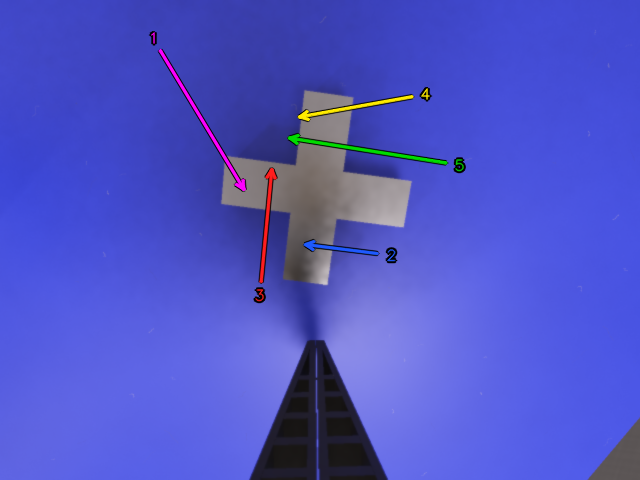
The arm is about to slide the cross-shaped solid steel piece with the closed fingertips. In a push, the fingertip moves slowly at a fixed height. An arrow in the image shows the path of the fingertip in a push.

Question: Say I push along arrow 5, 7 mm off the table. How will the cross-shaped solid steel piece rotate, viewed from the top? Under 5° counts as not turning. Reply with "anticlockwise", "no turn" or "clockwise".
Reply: anticlockwise
